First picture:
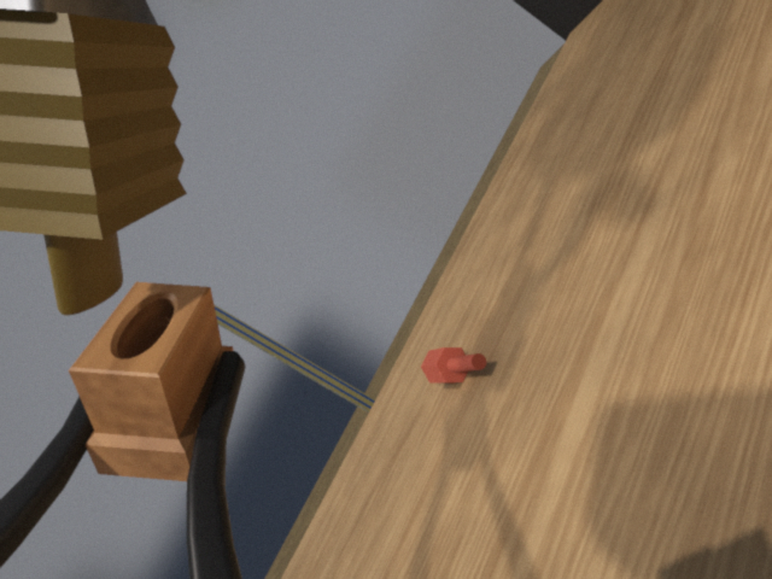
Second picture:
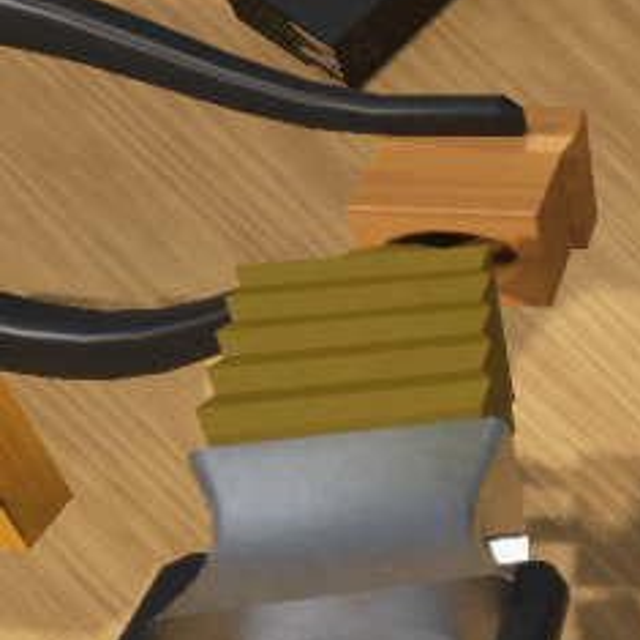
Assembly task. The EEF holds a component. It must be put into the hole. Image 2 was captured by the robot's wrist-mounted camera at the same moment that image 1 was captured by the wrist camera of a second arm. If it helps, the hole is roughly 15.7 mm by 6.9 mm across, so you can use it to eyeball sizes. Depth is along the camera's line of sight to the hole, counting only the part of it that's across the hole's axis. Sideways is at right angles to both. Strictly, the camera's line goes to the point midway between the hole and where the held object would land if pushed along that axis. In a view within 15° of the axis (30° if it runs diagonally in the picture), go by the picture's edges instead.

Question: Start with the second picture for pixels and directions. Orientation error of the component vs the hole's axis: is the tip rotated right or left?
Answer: left

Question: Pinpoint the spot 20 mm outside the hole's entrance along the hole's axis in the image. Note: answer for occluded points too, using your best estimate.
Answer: [402, 360]

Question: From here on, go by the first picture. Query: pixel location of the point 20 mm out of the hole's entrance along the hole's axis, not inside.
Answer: [114, 217]

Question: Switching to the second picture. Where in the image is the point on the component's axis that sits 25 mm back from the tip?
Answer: [377, 405]

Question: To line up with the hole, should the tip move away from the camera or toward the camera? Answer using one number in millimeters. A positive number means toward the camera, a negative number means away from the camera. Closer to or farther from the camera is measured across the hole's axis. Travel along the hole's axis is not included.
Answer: -2.0

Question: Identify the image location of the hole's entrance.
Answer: [450, 259]

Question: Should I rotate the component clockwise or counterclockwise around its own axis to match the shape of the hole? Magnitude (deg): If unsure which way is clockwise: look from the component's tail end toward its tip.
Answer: counterclockwise, 1.1°

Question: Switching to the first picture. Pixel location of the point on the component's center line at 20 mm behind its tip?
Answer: [72, 164]

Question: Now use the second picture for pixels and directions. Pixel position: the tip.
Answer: [391, 264]

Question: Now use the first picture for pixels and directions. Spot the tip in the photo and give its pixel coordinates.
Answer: [93, 295]

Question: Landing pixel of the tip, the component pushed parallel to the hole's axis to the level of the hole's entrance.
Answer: [107, 336]

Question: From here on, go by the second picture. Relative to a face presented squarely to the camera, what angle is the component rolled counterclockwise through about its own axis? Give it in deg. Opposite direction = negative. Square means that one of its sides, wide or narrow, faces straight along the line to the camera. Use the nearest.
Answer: 14.4

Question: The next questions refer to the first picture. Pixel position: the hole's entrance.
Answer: [145, 323]

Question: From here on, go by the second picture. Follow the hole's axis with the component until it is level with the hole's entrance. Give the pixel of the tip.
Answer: [412, 226]
